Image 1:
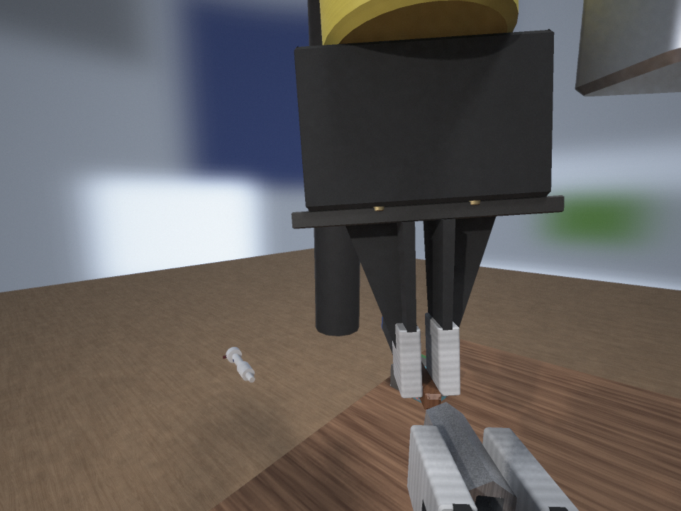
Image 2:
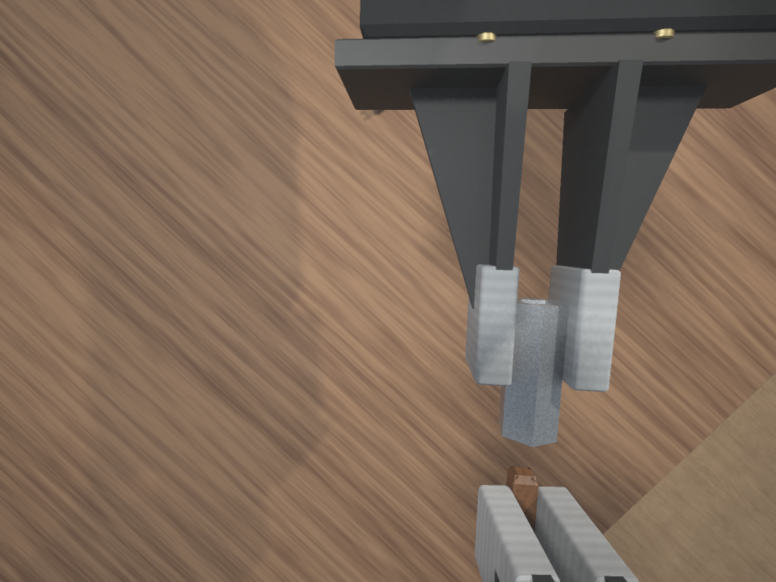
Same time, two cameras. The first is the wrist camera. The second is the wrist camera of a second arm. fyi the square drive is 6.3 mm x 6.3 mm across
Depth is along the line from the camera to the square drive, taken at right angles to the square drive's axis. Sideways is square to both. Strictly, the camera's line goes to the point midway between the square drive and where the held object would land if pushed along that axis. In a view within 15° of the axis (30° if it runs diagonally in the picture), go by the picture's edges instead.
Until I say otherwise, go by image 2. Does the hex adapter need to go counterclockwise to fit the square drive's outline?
Yes
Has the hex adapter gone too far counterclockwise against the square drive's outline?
No
